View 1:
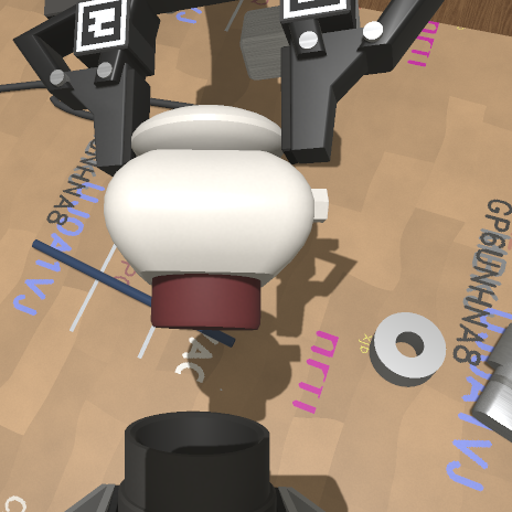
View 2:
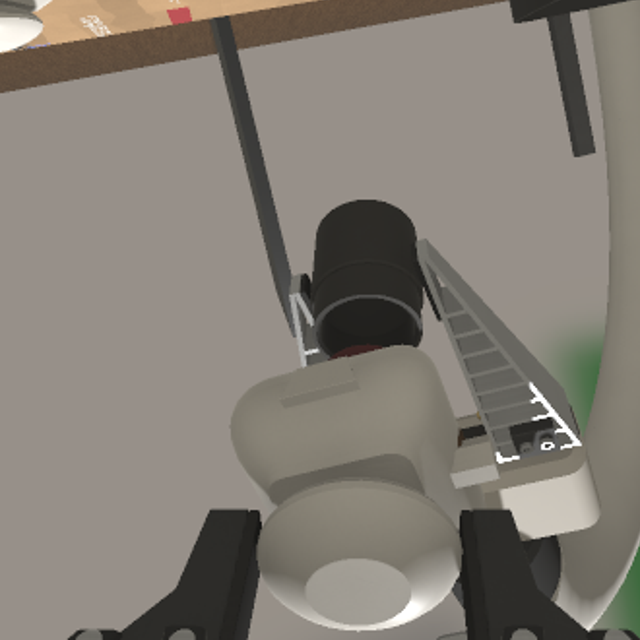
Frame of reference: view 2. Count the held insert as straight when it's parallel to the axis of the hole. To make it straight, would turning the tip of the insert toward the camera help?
Yes

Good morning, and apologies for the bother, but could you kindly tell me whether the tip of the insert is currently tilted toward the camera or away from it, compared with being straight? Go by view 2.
Away

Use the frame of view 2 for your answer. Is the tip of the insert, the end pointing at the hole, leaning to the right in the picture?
Yes

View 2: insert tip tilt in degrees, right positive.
2

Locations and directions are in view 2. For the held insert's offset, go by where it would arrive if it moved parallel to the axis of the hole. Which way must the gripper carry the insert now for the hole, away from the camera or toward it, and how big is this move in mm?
Away from the camera, 7.5 mm.

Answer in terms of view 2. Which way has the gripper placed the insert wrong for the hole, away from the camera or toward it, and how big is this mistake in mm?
Toward the camera, 7.5 mm.
